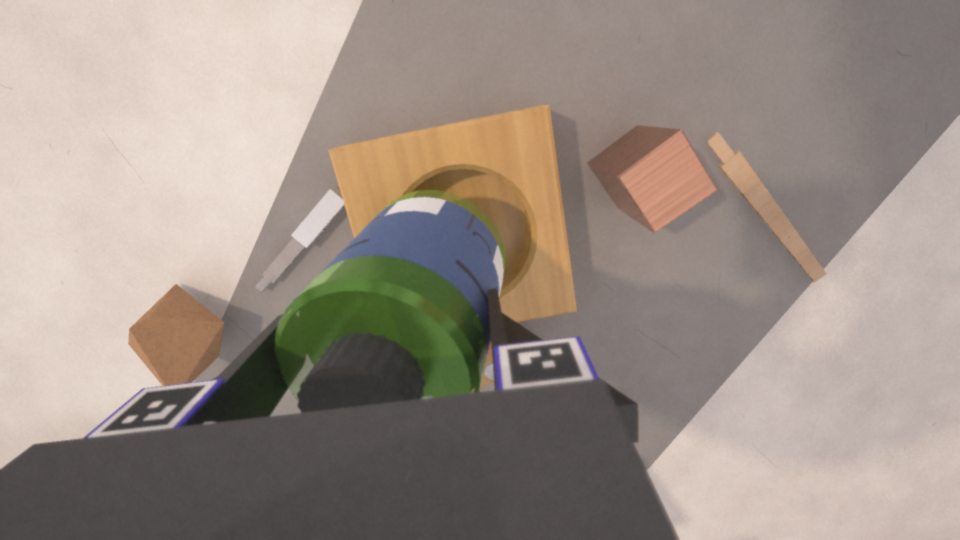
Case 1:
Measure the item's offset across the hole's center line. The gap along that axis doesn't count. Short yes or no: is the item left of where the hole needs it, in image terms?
Yes

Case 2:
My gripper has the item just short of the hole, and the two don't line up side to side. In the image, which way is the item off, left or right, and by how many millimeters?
Left, 8.8 mm

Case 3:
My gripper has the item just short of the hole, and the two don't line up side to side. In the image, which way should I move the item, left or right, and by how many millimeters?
Right, 8.8 mm

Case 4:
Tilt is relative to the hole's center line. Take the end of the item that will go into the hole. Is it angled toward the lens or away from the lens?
Toward the lens

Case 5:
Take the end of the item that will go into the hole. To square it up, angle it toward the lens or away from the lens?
Away from the lens

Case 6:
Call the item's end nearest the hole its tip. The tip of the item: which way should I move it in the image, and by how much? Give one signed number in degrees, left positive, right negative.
7.1°

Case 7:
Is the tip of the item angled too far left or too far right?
Too far right

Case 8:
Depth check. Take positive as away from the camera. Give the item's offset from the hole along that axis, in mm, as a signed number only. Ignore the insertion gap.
+6.1

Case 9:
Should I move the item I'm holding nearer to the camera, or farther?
I should move it nearer.
